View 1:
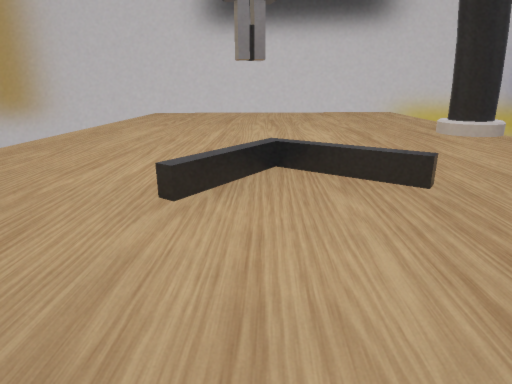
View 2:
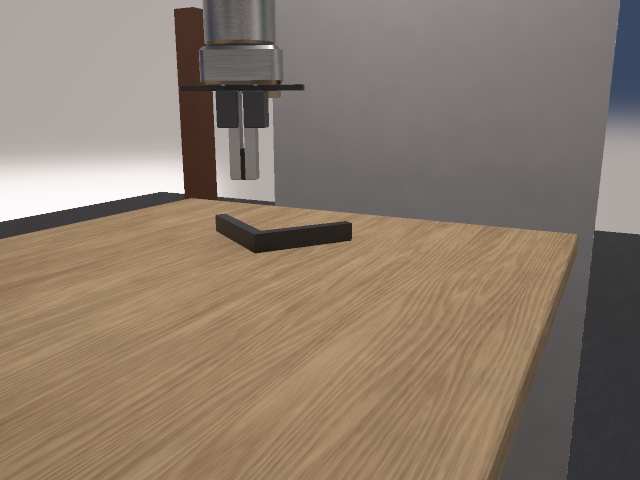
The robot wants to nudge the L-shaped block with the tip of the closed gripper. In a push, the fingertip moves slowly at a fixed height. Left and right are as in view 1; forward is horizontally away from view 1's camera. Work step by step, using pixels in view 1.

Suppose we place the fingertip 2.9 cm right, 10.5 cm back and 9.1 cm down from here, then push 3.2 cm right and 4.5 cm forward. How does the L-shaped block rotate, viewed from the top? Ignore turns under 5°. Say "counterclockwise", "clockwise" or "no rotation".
Center of mass: [288, 161]
Path: [285, 171] to [315, 159]
Looking along the push, its line passes 0.1 cm left of the center of mass.
That leaves almost no lever to turn it.
Answer: no rotation
